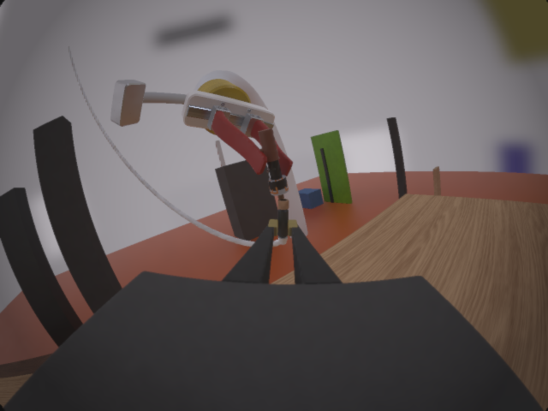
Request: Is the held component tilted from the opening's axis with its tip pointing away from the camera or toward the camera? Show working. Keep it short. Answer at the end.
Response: If it were straight, the held component would be seen about 76° from end-on
It's seen about 68° from end-on
Its back end leans 76 - 68 = 8° toward the camera, so its tip points away from the camera
Answer: away
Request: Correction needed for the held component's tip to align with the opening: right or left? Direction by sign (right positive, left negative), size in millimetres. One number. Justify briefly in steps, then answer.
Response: Tip at (281, 198), opening at (283, 199)
Gap along the axis ≈ 0.8 mm
Pushed straight in, it lands at (281, 199)
Its miss has a component of 2.0 px left
Scale that way ≈ 1.25 px/mm
Offset = 2.0 / 1.25 = 1.6 mm
Answer: 1.6
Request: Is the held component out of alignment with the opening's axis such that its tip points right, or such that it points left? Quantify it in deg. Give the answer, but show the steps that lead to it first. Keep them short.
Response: Tip at (281, 198)
50 mm back along its center line: (266, 137)
If it were straight, that would be at (281, 135)
The difference has a component of 14.4 px left
At about 1.33 px/mm, that's 14.4 / 1.33 = 10.8 mm
Its back end leans asin(10.8 / 50) = 12° that way, so its tip points right
Answer: right, 12°
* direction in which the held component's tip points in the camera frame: [0.22, 0.89, 0.40]
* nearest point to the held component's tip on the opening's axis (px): (283, 199)
